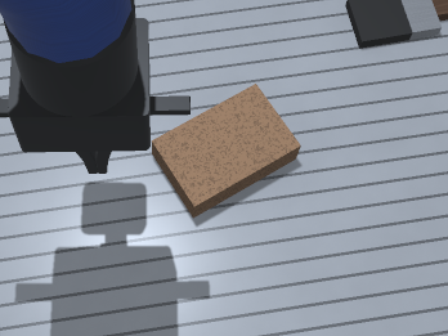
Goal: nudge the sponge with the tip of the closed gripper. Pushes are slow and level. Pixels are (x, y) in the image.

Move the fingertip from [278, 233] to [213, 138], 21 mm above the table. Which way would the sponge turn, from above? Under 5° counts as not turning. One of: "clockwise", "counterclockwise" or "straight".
clockwise
